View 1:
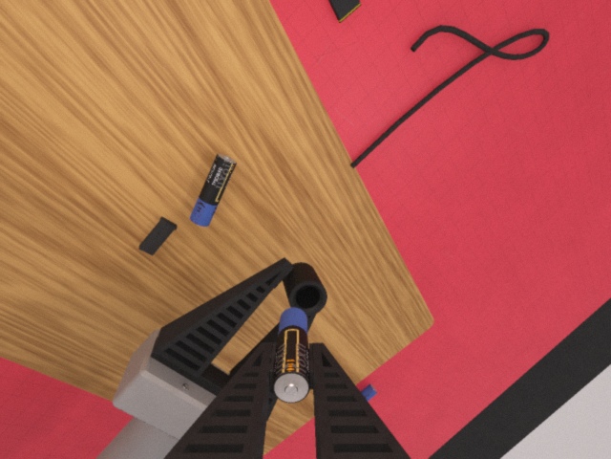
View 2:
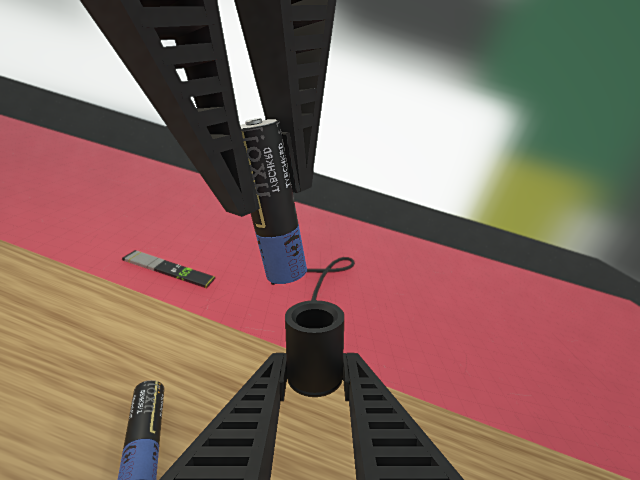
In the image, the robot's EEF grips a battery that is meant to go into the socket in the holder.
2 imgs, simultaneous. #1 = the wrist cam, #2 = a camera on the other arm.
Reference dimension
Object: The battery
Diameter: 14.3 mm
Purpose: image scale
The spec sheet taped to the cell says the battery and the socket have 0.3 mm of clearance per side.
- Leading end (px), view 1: (293, 319)
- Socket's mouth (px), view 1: (308, 298)
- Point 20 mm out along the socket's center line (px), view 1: (315, 316)
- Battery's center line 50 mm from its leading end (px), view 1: (291, 388)
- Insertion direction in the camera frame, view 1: [-0.19, -0.28, 0.94]
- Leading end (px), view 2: (286, 273)
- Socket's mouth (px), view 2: (314, 315)
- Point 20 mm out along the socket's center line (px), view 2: (314, 268)
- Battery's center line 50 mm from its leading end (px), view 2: (254, 123)
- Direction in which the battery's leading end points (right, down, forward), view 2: [0.14, 0.89, 0.43]
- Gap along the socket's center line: 21.8 mm
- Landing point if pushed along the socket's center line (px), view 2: (288, 327)
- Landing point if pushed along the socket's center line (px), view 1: (287, 299)
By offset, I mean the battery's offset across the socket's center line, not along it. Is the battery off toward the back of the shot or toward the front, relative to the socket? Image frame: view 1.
Toward the front
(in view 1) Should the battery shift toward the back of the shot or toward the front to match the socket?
Toward the back
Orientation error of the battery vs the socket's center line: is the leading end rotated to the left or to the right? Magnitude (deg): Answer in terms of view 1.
Right, 9°
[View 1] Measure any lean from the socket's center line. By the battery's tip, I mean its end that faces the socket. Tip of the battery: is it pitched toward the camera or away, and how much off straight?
Away, 5°
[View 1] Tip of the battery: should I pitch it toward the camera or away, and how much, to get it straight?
Toward, 5°
